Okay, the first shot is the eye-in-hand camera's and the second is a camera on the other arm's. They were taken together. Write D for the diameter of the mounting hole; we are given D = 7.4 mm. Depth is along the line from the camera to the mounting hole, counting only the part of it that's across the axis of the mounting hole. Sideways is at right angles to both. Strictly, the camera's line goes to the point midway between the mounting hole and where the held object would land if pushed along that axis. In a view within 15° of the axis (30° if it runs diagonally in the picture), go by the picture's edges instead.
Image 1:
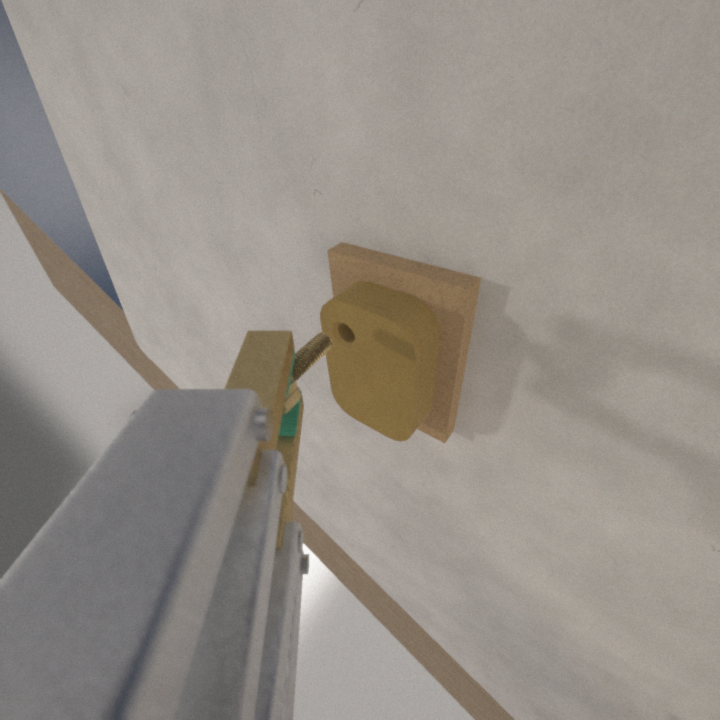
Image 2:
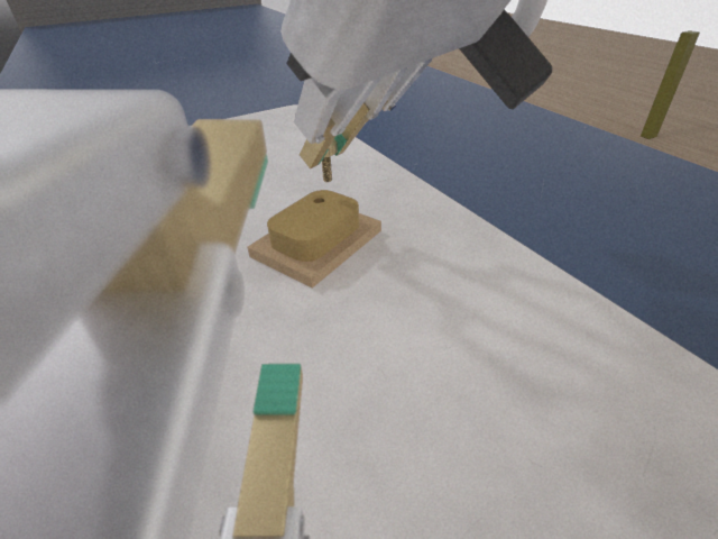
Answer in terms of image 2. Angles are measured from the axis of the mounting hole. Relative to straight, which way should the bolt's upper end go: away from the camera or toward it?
Its upper end should go away from the camera.
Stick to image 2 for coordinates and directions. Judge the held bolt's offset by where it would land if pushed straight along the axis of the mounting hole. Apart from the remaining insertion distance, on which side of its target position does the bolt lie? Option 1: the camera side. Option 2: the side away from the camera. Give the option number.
2
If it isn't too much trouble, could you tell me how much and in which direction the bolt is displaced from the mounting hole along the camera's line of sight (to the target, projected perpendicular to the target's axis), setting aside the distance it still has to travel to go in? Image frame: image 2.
2.8 mm away from the camera
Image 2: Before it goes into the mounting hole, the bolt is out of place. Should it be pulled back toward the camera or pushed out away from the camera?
Pulled back
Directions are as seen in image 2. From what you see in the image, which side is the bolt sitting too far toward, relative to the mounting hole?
The right
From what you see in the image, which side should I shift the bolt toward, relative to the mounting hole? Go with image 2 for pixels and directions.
The left
